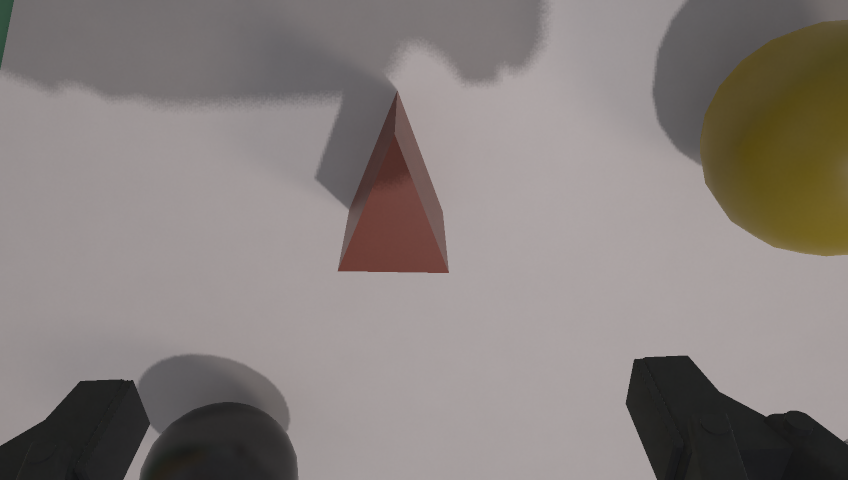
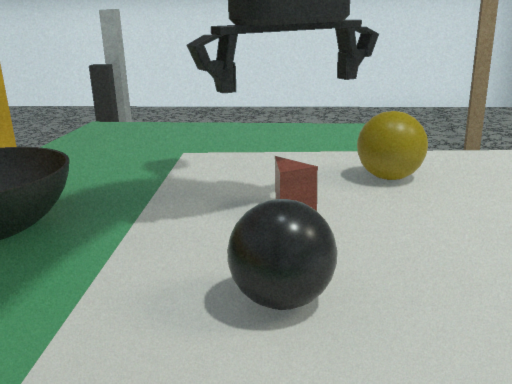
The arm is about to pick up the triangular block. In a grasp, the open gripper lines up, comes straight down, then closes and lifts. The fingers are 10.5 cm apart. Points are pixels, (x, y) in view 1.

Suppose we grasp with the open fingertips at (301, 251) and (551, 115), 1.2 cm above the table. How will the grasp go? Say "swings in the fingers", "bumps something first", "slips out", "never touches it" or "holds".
holds
